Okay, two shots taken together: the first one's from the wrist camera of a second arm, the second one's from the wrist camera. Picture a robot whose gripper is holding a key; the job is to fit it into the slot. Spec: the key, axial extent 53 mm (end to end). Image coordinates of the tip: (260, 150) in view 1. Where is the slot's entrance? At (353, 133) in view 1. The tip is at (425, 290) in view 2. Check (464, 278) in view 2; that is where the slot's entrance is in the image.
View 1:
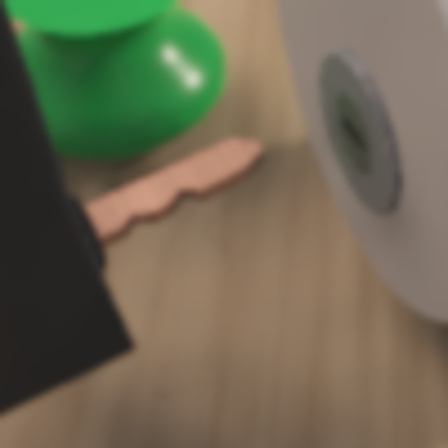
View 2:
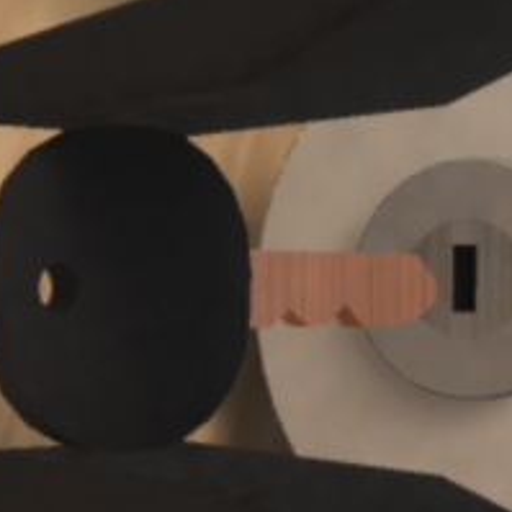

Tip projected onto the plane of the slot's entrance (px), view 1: (357, 119)

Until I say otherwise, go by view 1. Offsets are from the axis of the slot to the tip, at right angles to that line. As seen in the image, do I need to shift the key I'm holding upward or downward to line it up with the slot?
downward

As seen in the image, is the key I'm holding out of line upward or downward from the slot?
upward

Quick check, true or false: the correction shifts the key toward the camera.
False

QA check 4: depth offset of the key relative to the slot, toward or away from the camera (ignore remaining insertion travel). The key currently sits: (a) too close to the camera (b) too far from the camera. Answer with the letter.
a
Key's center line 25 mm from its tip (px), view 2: (244, 289)
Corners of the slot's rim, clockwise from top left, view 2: (452, 245), (477, 244), (476, 313), (452, 312)
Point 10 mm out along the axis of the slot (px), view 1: (293, 153)
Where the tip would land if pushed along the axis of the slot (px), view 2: (499, 291)
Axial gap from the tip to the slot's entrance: 16 mm
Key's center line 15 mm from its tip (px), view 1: (166, 194)

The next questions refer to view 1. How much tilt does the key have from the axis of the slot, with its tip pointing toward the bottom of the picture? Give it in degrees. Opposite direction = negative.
-7

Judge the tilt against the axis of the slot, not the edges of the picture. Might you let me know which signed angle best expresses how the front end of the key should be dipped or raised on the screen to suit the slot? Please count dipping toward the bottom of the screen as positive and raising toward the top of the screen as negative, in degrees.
+7°

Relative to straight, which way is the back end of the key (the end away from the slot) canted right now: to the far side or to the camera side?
Far side

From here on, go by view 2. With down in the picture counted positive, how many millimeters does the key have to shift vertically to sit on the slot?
-1 mm
